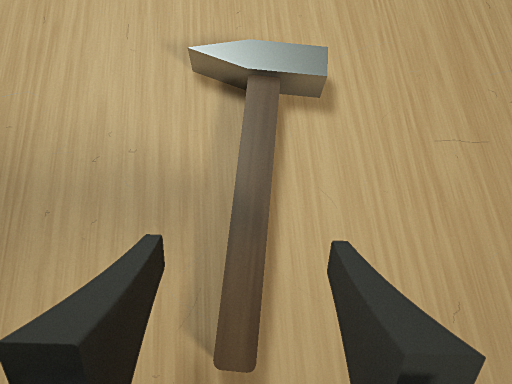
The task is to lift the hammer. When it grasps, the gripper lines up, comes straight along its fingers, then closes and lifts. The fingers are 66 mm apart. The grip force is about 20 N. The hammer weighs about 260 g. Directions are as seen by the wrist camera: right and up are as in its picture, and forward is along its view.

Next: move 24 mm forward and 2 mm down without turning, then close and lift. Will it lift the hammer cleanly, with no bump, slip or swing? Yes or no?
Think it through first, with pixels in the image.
Open fingertips: (177, 247) and (318, 251)
Their height above the table: 25 mm
Way in: clear.
Between the pads: nothing. They close 5 mm short of it.
Answer: No
